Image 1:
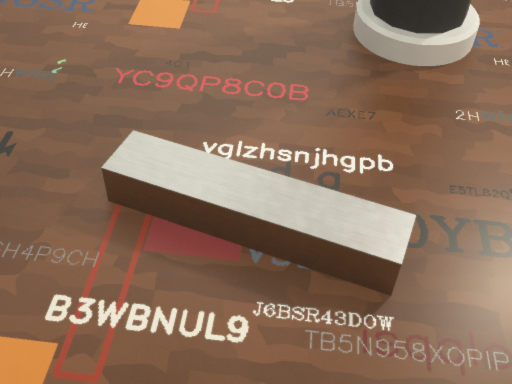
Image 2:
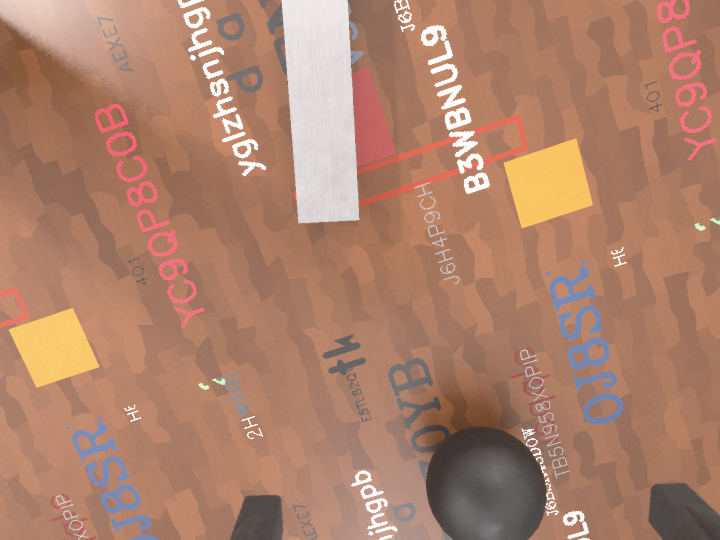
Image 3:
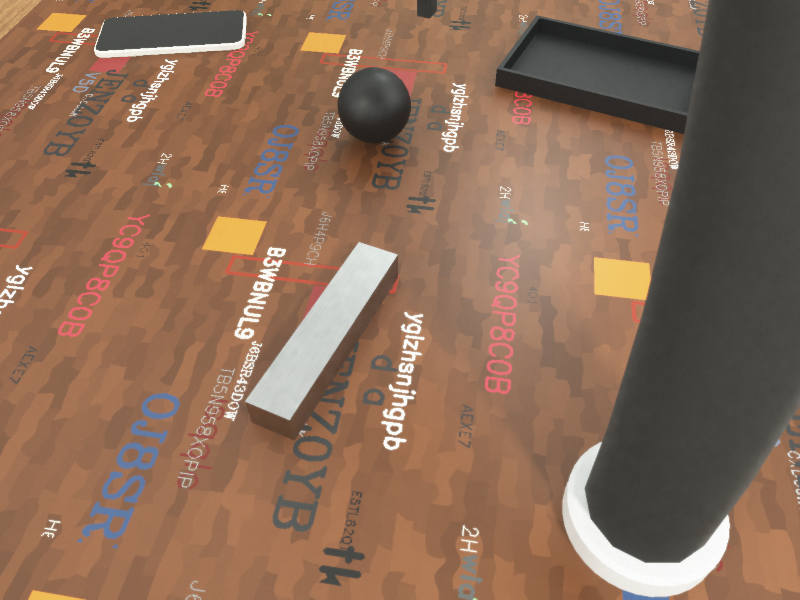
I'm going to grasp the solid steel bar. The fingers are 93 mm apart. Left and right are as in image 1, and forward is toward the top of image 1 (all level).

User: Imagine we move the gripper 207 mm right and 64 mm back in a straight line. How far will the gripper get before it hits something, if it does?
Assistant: All the way
